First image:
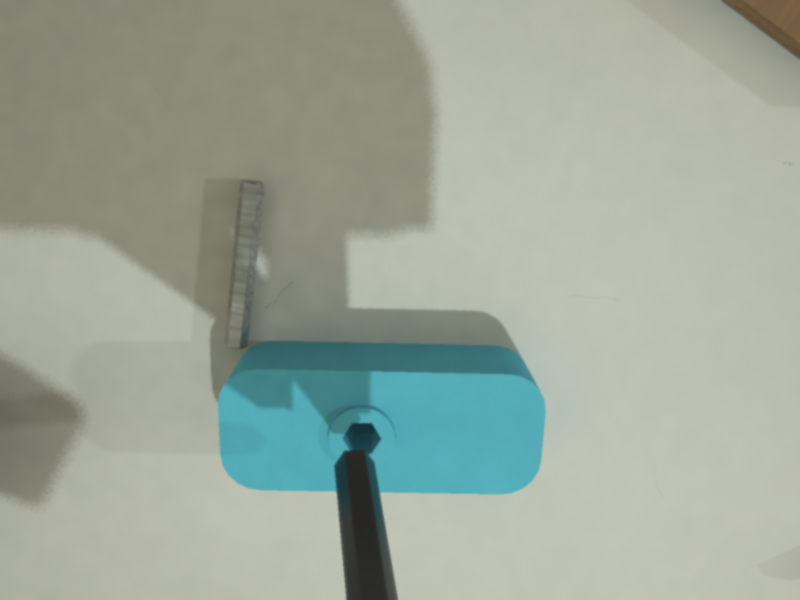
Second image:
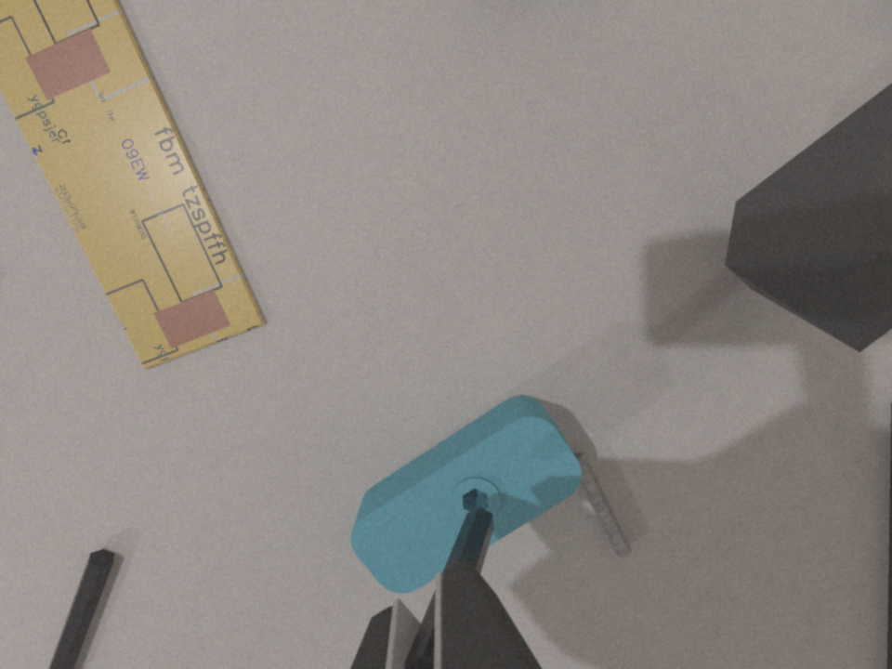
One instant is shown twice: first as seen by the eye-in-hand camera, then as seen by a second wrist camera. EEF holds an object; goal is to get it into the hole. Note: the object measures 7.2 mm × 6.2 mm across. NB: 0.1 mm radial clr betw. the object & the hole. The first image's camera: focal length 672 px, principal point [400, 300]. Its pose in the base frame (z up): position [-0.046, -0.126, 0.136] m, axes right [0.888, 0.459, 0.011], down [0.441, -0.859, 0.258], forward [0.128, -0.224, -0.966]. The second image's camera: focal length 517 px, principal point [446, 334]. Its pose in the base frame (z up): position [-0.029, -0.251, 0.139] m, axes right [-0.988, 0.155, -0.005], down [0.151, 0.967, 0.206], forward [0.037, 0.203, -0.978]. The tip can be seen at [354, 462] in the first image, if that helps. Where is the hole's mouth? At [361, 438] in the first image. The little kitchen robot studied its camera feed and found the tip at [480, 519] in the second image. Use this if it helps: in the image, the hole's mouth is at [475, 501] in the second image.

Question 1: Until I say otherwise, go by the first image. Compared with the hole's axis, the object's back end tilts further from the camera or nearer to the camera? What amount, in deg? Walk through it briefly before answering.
Tip at [354, 462]
20 mm back along its center line: [365, 548]
If it were straight, that would be at [346, 528]
The difference has a component of 21.0 px further from the camera
At about 5.8 px/mm, that's 21.0 / 5.8 = 3.6 mm
Its back end leans asin(3.6 / 20) = 10° that way, so its tip points nearer to the camera
Final answer: further, 10 degrees
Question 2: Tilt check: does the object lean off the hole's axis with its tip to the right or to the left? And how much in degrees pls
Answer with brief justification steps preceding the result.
Tip at [354, 462]
20 mm back along its center line: [365, 548]
If it were straight, that would be at [346, 528]
The difference has a component of 20.7 px to the right
At about 6.64 px/mm, that's 20.7 / 6.64 = 3.1 mm
Its back end leans asin(3.1 / 20) = 9° that way, so its tip points to the left
Final answer: left, 9 degrees
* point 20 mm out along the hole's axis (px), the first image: [356, 494]
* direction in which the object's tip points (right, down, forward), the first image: [-0.15, -0.44, 0.89]
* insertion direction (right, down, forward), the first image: [-0.01, -0.26, 0.97]
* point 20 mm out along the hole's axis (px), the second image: [480, 549]
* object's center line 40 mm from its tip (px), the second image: [440, 634]
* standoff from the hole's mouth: 9.4 mm
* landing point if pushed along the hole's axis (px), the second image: [478, 499]
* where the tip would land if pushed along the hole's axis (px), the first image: [356, 438]
